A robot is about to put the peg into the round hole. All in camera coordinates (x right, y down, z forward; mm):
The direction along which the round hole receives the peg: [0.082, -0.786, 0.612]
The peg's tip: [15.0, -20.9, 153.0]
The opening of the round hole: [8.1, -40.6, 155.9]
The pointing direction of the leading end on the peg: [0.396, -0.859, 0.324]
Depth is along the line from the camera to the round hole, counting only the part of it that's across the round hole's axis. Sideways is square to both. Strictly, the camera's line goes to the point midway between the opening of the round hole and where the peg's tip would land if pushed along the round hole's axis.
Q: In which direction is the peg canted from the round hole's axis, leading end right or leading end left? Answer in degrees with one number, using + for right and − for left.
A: +19
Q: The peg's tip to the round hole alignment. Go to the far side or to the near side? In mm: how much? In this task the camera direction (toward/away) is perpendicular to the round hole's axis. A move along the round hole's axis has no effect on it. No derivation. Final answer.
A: 10 mm to the near side
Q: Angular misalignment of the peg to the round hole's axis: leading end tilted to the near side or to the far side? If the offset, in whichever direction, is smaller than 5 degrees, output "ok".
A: near side
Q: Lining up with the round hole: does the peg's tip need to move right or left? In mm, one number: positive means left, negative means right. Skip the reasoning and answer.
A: +8
